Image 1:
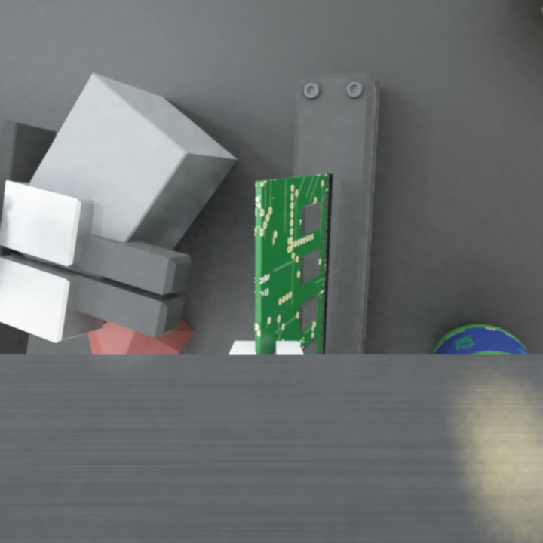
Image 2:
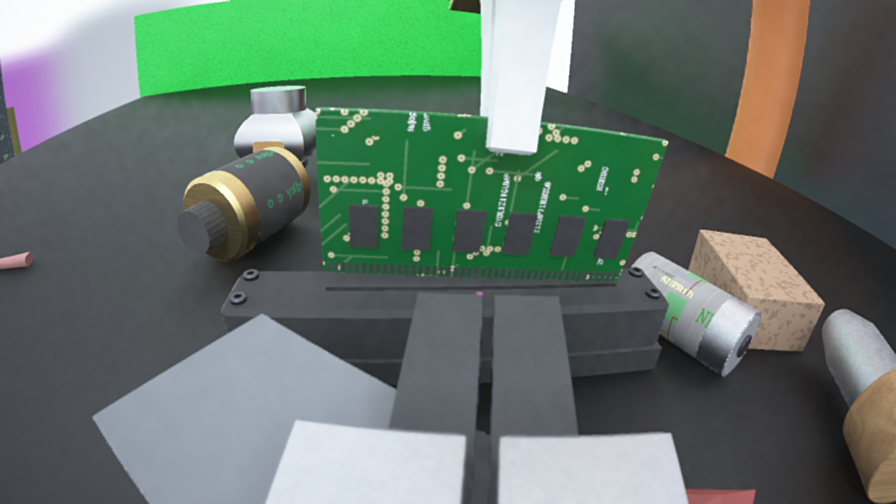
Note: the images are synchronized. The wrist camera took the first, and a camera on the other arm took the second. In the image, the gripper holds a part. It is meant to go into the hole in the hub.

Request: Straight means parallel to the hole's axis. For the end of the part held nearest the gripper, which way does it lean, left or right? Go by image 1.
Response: left

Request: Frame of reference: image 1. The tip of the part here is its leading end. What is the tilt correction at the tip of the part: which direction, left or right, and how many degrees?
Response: Left, 9°

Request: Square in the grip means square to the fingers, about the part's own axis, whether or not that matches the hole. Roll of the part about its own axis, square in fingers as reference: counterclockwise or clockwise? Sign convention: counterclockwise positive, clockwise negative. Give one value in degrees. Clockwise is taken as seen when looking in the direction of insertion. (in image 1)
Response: -1

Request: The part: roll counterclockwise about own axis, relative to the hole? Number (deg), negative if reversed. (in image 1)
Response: 0

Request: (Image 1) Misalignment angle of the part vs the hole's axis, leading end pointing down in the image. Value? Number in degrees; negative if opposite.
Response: -3
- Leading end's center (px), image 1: (321, 313)
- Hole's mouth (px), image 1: (324, 310)
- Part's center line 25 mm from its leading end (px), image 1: (293, 337)
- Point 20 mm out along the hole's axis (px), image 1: (313, 326)
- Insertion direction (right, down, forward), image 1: [0.27, -0.16, 0.95]
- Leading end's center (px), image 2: (478, 276)
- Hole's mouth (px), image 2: (477, 288)
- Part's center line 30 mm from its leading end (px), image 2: (494, 186)
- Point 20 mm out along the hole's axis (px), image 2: (482, 226)
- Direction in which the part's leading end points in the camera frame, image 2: [-0.10, 0.80, 0.59]
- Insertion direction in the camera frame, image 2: [-0.04, 0.89, 0.46]
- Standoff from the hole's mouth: 0.0040 m
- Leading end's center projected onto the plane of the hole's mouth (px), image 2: (477, 288)
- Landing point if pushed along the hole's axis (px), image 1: (323, 310)

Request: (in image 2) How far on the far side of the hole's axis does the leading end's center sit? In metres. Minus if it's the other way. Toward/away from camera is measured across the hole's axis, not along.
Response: -0.0001

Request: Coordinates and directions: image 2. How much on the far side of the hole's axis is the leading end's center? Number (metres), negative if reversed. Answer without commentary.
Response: -0.0001
